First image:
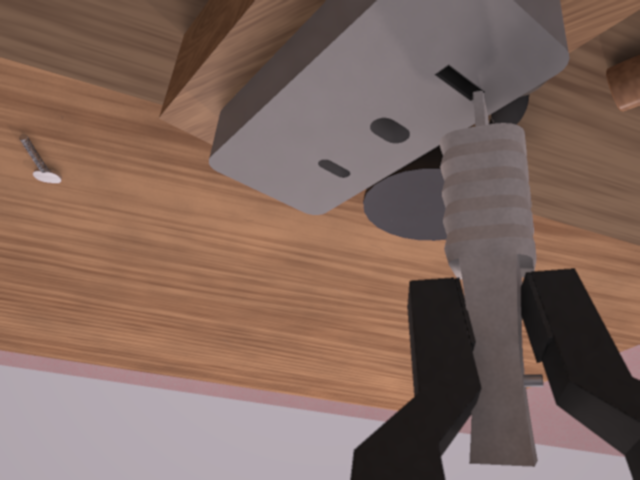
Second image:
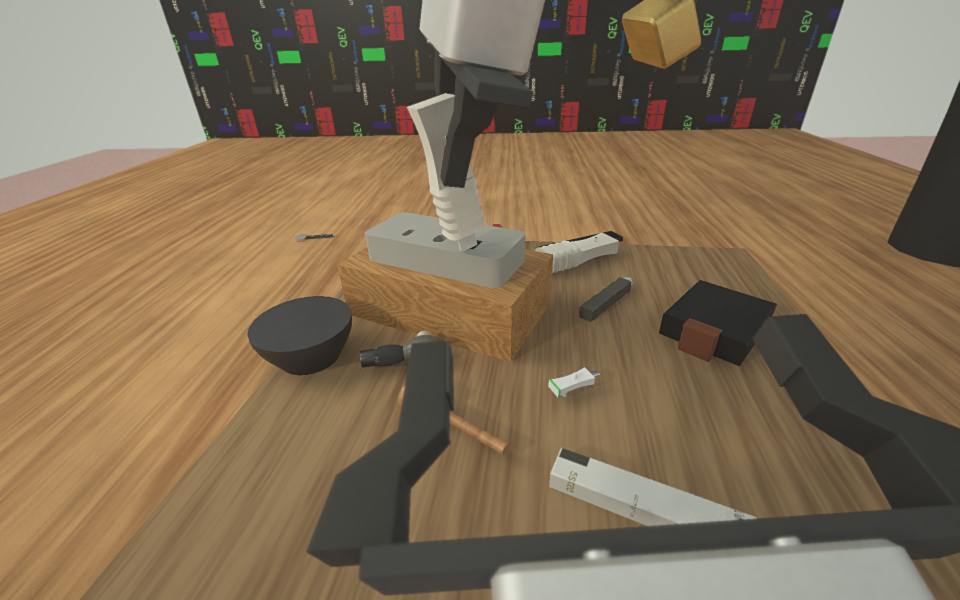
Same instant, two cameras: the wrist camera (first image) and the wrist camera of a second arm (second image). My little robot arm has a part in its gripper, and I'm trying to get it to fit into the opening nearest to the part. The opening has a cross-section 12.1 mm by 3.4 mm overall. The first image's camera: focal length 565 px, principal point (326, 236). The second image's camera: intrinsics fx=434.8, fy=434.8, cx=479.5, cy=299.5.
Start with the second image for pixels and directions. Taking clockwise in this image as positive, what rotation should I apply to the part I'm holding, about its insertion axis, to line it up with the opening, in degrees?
-32°
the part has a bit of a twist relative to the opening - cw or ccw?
cw
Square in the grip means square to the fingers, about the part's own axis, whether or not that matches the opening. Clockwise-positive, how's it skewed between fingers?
-19°
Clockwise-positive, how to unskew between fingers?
+19°
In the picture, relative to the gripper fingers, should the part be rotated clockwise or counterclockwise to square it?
It should be rotated clockwise.
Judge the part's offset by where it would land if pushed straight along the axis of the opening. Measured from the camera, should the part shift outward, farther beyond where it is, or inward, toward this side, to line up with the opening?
Outward
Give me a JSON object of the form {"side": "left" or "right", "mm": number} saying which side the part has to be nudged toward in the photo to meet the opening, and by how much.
{"side": "right", "mm": 3.8}
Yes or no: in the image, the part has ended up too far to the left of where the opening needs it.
Yes
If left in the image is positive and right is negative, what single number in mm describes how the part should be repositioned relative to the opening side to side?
-3.8 mm
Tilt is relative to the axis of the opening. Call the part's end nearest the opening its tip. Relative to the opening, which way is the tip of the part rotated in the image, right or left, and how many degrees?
Right, 10 degrees
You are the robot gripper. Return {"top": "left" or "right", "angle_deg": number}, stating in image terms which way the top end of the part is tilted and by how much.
{"top": "left", "angle_deg": 10}
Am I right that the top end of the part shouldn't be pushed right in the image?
No
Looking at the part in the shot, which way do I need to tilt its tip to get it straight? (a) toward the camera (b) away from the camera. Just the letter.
a
